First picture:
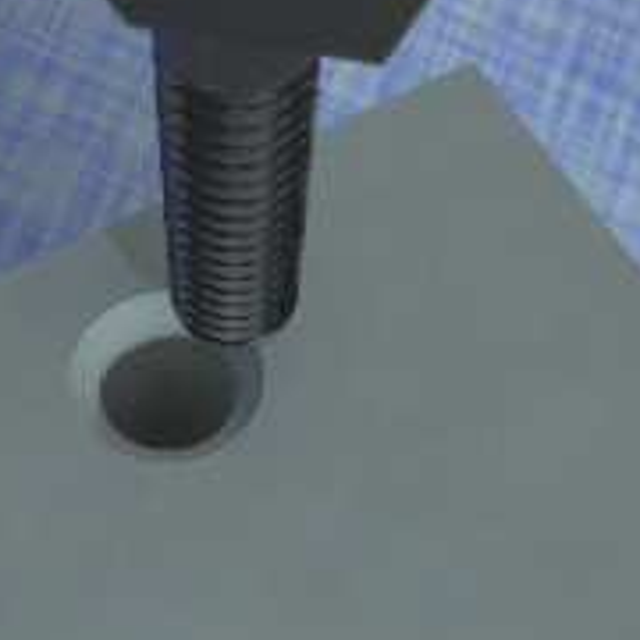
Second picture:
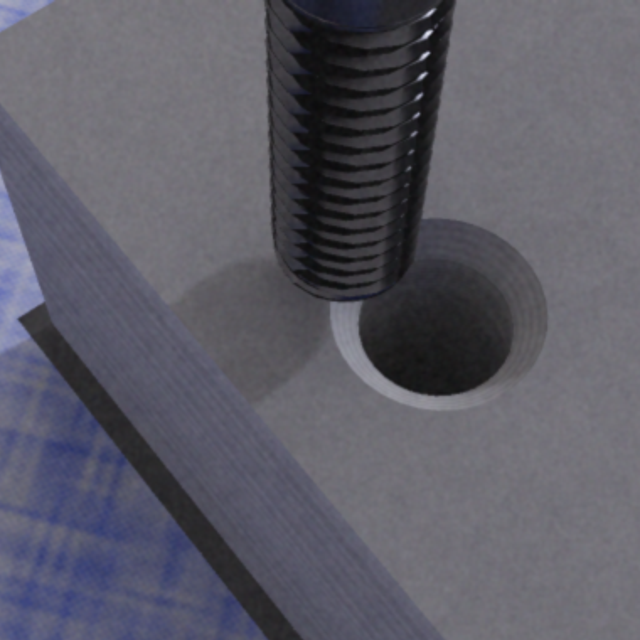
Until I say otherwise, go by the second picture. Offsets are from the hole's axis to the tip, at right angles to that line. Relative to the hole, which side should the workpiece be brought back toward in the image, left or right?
Right
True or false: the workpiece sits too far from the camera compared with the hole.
True
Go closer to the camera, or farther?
Closer.
